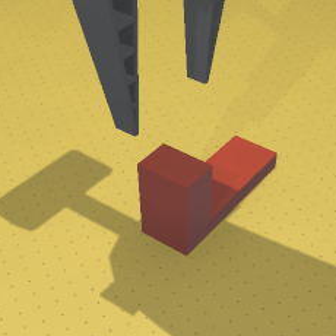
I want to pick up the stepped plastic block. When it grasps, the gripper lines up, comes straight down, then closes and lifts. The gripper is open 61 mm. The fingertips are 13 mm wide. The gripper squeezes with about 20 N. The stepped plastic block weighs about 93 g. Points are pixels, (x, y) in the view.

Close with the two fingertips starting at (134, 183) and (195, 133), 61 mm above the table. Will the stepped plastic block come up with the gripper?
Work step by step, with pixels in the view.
Way in: clear.
Between the pads: nothing. They close 2 mm short of it.
Answer: No.
